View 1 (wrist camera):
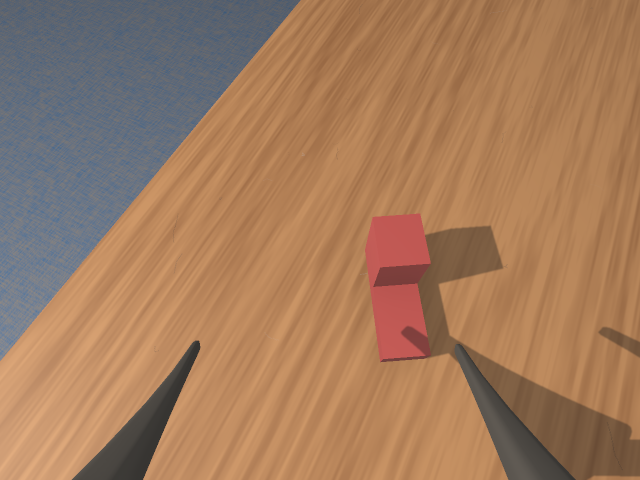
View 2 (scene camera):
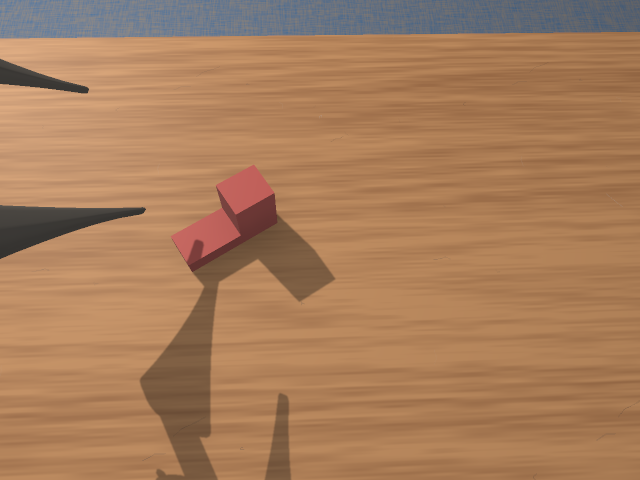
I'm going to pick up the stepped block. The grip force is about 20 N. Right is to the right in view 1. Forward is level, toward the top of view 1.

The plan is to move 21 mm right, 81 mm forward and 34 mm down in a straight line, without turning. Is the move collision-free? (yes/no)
yes
